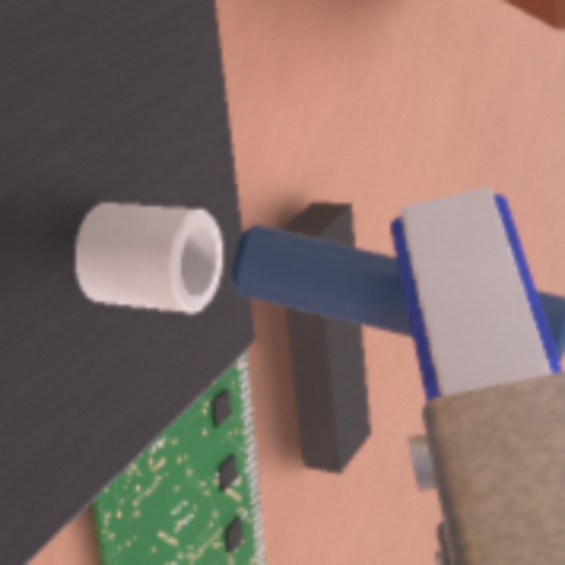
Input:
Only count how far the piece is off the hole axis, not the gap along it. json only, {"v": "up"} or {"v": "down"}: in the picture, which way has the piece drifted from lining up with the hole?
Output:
{"v": "up"}
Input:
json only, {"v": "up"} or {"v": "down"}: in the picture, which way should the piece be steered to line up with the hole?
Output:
{"v": "down"}
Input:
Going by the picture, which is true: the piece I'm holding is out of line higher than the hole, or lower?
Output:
higher
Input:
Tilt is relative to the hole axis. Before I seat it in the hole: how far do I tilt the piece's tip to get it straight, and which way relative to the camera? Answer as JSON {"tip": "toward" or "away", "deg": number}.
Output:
{"tip": "away", "deg": 19}
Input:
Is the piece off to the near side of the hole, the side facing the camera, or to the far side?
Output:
near
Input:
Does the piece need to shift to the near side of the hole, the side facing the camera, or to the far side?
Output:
far
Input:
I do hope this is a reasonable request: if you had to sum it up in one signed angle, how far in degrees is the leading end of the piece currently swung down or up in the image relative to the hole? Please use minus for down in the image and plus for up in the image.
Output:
+8°
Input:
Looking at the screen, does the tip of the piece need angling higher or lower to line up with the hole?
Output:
Lower
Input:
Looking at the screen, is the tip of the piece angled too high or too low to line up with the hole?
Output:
Too high
